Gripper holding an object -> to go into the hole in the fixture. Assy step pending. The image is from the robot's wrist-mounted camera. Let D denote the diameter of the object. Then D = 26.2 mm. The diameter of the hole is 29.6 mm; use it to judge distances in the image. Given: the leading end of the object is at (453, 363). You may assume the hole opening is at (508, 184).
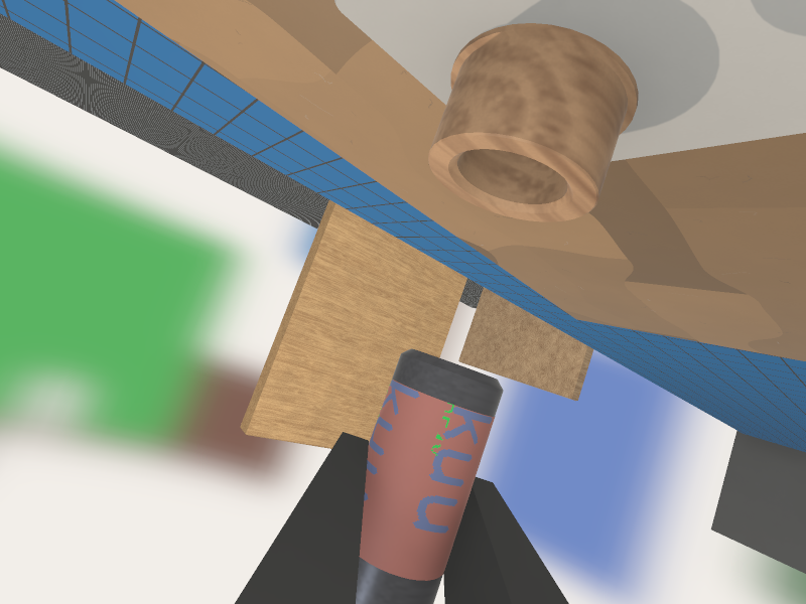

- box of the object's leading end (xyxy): [411, 348, 497, 379]
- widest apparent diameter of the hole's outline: 113 px
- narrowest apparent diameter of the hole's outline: 49 px
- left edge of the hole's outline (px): (455, 169)
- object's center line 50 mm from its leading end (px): (383, 567)
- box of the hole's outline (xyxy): [455, 153, 564, 210]
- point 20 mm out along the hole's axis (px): (484, 254)
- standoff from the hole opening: 49.5 mm
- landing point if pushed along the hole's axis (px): (516, 181)

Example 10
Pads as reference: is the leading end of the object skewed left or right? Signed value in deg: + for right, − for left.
0

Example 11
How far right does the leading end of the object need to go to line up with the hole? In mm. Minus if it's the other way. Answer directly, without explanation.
-1.8

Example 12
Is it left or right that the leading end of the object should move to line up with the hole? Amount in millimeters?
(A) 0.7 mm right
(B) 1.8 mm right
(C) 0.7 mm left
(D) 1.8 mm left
D

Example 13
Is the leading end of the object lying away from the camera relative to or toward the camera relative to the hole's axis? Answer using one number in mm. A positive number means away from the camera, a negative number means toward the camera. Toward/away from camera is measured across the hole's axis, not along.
-3.1

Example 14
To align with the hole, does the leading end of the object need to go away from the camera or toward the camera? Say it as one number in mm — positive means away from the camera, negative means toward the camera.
3.1
